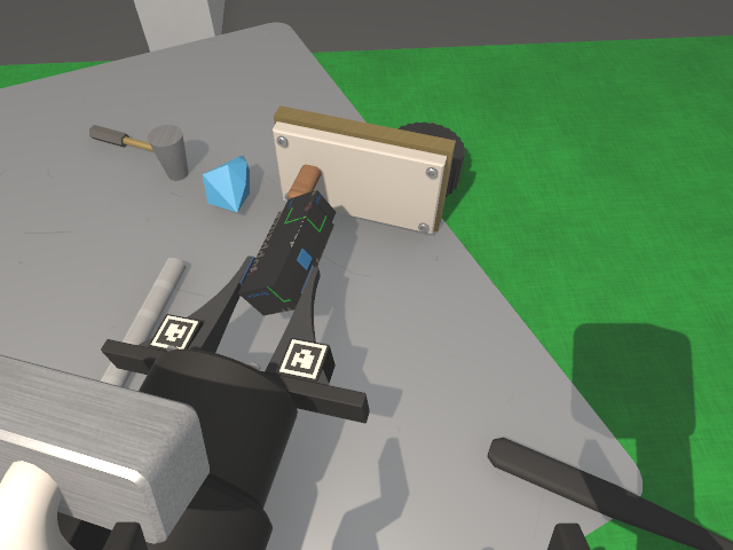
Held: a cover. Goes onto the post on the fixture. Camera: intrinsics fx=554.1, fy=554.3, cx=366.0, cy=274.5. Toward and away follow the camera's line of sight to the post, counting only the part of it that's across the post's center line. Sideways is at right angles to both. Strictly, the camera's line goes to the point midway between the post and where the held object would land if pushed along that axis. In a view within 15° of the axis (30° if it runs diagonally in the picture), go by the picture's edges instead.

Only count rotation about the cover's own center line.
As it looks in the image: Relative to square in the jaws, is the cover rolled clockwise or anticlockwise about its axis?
Anticlockwise
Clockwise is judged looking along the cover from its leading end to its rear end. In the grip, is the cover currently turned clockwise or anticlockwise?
Clockwise
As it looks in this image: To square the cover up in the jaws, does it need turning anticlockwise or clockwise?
Clockwise
